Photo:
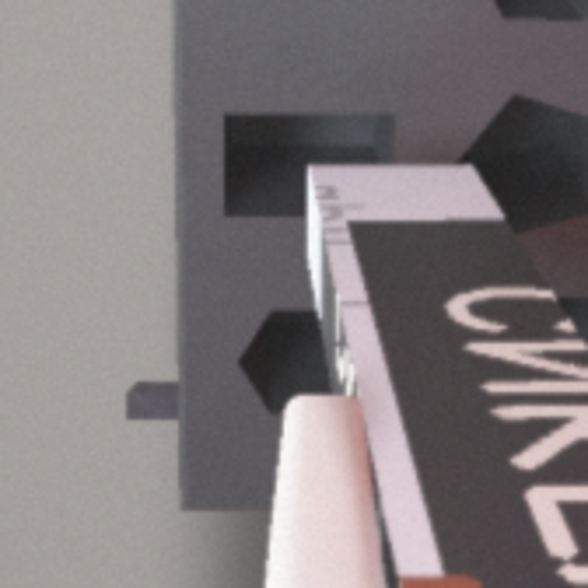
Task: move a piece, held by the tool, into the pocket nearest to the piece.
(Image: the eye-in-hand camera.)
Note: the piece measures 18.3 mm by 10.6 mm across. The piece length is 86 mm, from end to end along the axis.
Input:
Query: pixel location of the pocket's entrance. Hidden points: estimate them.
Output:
(308, 166)
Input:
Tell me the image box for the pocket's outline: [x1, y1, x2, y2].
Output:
[224, 113, 395, 217]
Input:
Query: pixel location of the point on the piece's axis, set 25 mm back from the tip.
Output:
(420, 293)
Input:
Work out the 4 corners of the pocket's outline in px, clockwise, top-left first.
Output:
(224, 113), (395, 114), (391, 217), (224, 216)
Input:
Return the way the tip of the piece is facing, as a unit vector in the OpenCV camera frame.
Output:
[-0.03, -0.21, 0.98]
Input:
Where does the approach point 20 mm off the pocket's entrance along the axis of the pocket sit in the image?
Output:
(314, 228)
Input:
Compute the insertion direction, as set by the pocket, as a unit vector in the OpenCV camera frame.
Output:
[0.00, -0.29, 0.96]
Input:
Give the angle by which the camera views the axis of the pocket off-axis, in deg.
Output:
21.4
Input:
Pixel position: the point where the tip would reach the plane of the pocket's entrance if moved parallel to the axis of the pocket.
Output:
(372, 137)
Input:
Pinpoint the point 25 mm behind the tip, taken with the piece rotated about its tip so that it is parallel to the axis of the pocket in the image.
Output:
(413, 314)
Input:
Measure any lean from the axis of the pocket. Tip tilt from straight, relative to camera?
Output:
4.6° away from the camera.
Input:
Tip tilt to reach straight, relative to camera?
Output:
4.6° toward the camera.
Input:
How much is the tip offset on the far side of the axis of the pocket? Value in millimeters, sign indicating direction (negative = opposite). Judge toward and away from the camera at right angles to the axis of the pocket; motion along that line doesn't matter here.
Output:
-2.5
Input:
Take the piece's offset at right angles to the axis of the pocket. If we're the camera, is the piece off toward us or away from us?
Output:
toward us
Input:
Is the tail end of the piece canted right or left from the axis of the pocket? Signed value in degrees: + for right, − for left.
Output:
+2.3
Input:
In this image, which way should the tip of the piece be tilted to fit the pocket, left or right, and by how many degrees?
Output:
Right, 2.3 degrees
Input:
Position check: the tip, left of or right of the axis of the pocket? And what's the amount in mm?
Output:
8.7 mm right
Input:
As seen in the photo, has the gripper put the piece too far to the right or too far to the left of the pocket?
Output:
It has put it too far to the right.
